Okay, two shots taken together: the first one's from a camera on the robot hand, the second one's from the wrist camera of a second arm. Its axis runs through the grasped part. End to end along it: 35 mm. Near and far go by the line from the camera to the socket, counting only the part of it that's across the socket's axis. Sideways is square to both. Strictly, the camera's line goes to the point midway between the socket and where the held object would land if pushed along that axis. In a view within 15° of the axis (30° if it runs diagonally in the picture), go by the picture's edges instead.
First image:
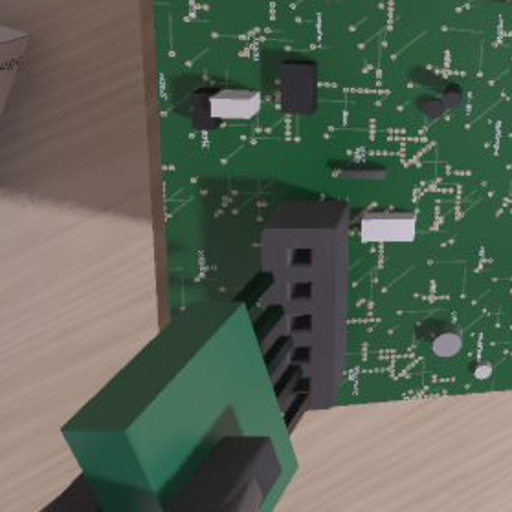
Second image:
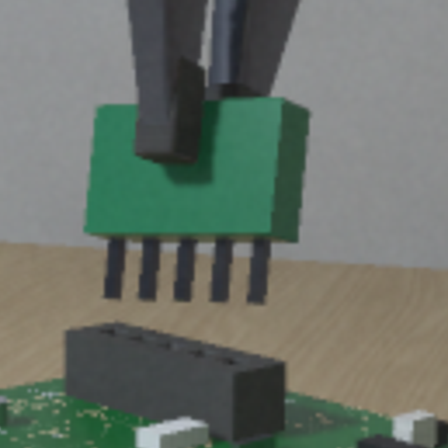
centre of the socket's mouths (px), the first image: (299, 323)
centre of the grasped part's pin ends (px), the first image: (287, 339)
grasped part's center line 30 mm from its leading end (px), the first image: (169, 493)
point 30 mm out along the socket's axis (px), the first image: (245, 439)
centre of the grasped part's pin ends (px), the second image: (182, 301)
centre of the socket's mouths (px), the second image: (171, 345)
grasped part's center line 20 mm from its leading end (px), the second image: (192, 190)
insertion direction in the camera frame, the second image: [-0.04, 0.96, 0.28]
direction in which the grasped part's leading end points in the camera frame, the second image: [-0.10, 1.00, -0.01]
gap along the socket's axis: 8 mm
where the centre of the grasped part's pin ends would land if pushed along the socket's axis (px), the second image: (181, 348)
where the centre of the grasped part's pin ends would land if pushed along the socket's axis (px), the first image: (299, 313)

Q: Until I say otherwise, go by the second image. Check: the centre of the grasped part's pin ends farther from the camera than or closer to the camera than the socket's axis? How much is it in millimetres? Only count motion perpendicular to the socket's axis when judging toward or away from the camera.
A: closer, 2 mm

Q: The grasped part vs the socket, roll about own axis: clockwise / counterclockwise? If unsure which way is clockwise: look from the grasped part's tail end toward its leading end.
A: counterclockwise

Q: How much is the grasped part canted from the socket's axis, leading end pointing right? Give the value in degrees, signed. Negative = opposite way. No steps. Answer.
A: -5

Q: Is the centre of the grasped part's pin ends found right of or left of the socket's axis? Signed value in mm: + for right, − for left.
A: 2

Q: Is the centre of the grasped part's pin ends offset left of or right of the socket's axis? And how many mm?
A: right, 2 mm

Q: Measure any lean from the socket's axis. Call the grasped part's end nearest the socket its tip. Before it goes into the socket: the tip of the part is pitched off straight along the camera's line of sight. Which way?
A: Toward the lens

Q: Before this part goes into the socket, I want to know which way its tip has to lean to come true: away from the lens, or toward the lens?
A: Away from the lens

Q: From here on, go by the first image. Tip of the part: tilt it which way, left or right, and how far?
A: 11° to the left

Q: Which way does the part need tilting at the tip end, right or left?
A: Left

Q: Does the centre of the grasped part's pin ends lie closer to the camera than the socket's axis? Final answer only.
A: yes

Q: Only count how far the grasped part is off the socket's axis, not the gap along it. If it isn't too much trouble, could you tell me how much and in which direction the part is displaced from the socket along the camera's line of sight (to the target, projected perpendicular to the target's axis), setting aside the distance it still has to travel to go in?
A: 2 mm toward the camera
